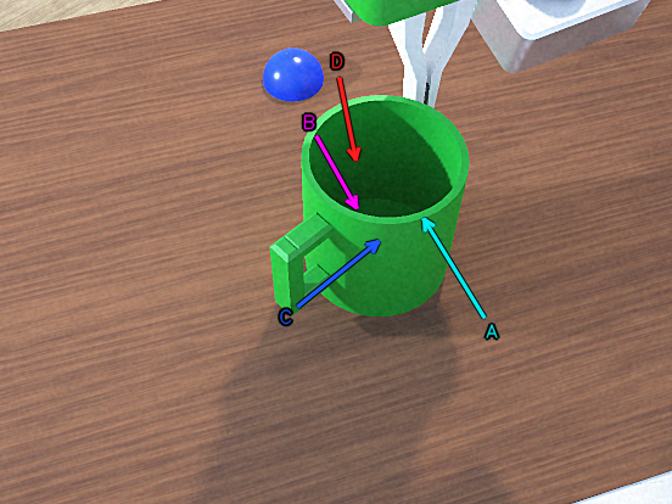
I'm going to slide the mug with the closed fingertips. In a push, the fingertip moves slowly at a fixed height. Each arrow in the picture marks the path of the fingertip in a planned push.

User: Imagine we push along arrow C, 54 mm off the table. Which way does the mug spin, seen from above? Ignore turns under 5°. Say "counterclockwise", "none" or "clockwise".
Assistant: counterclockwise
